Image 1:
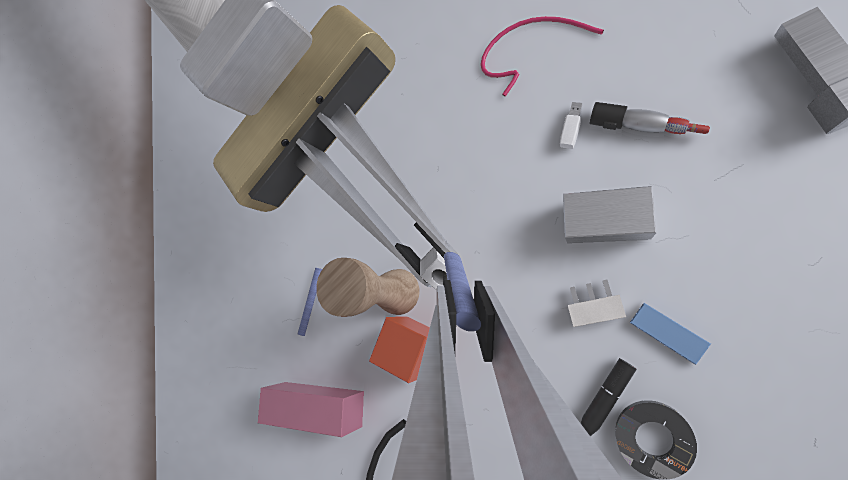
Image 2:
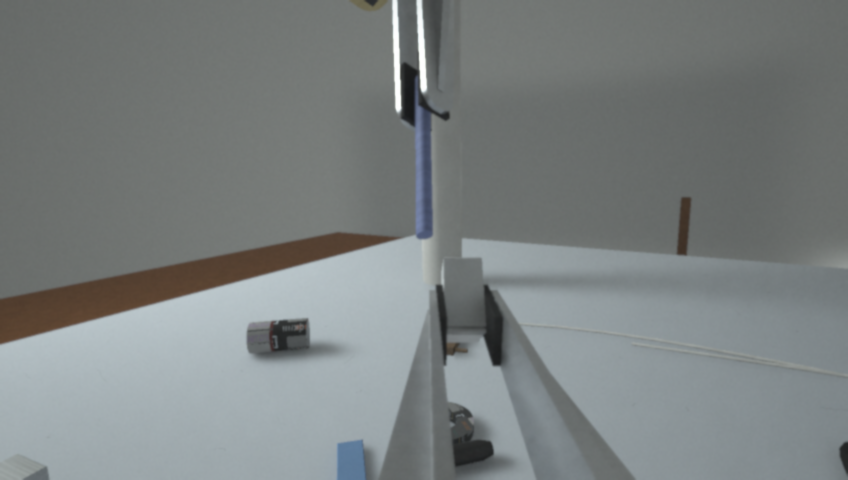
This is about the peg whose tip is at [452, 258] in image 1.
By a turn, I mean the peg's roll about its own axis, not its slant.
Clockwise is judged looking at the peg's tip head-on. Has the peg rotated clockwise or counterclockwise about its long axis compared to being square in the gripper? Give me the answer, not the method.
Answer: counterclockwise
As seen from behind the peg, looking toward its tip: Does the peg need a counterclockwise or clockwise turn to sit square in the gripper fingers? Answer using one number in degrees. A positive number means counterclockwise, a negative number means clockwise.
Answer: 24
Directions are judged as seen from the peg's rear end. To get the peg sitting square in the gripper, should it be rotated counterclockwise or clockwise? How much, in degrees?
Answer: counterclockwise, 24°
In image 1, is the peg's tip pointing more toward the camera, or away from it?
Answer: away
